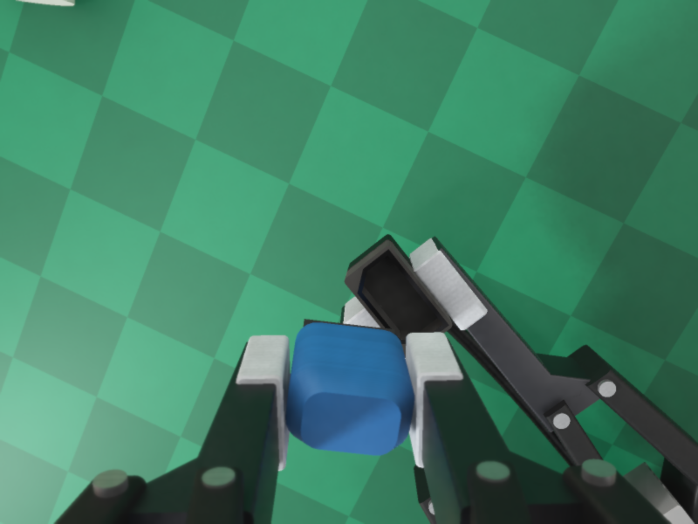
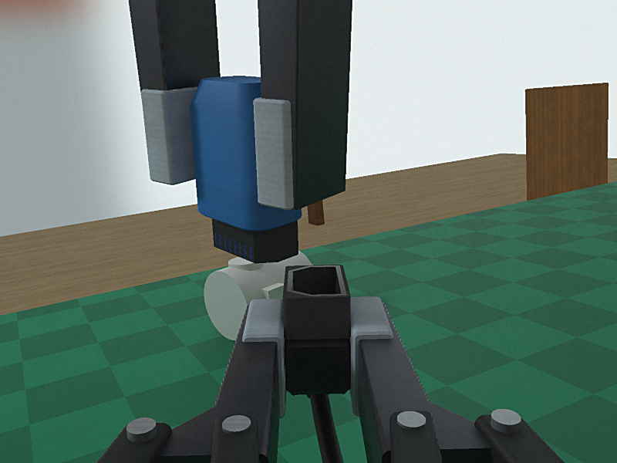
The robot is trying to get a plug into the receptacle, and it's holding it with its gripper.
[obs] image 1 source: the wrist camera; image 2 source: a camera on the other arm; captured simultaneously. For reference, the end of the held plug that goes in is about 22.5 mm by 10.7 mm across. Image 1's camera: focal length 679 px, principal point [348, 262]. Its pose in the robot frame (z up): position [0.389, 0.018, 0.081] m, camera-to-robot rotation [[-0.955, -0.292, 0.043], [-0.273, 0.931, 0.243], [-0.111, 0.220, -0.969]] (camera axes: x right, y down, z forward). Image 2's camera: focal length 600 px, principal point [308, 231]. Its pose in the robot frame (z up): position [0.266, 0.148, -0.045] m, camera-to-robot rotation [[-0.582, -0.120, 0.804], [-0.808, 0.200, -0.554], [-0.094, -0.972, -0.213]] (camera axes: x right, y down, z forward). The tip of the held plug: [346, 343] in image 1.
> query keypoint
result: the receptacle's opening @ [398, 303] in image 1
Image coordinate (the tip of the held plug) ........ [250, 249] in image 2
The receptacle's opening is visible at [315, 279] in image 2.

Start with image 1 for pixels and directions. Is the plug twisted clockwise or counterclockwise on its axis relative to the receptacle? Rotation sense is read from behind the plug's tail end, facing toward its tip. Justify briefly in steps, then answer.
Across its tip, its midline runs from [301, 338] to [391, 348]
Matched to the receptacle, that would run from [317, 310] to [374, 375]
So it's rolled about 44° counterclockwise
Answer: counterclockwise
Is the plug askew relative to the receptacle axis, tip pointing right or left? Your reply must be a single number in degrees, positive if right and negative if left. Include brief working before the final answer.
Tip at [346, 343]
30 mm back along its center line: [349, 399]
If it were straight, that would be at [338, 386]
The difference has a component of 11.2 px right
At about 4.82 px/mm, that's 11.2 / 4.82 = 2.3 mm
Its tail end leans asin(2.3 / 30) = 4° that way, so its tip points left
Answer: -4
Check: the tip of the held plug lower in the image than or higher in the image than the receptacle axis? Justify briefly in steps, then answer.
Tip at [346, 343], receptacle at [398, 303]
Gap along the axis ≈ 7.7 mm
Pushed straight in, it lands at [348, 335]
Its miss has a component of 32.5 px toward the bottom of the picture
Scale that way ≈ 3.74 px/mm
Offset = 32.5 / 3.74 = 8.7 mm
Answer: lower
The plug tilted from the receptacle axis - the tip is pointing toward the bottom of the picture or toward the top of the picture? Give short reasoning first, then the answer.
Tip at [346, 343]
30 mm back along its center line: [349, 399]
If it were straight, that would be at [338, 386]
The difference has a component of 13.2 px toward the bottom of the picture
At about 4.6 px/mm, that's 13.2 / 4.6 = 2.9 mm
Its tail end leans asin(2.9 / 30) = 6° that way, so its tip points toward the top of the picture
Answer: up
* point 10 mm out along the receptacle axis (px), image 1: [399, 312]
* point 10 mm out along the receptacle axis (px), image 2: [314, 240]
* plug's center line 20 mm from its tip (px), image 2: [246, 169]
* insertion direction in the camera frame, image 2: [0.02, 0.98, 0.21]
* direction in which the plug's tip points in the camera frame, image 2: [0.02, 0.94, 0.33]
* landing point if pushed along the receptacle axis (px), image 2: [252, 279]
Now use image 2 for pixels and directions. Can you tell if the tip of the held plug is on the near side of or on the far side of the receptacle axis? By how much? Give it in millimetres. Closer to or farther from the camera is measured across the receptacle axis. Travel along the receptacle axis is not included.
1.9 mm to the far side
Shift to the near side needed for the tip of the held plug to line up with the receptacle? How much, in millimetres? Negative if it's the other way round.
1.9
